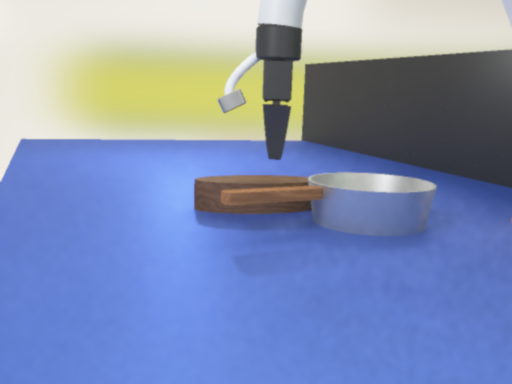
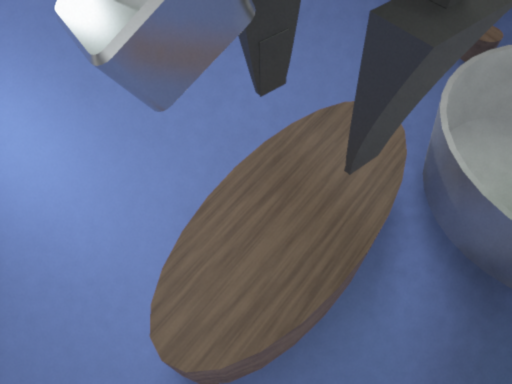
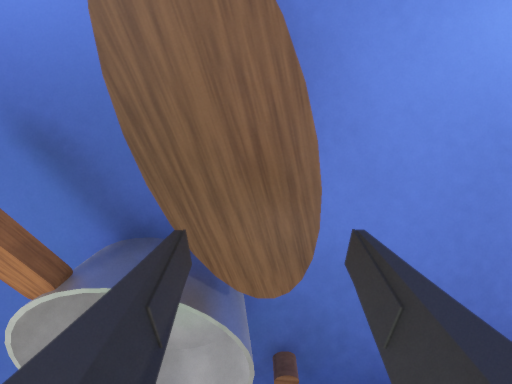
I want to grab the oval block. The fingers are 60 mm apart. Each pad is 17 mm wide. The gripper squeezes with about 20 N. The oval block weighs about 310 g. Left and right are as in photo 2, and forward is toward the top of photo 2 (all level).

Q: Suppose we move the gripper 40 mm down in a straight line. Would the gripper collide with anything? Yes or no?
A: Yes
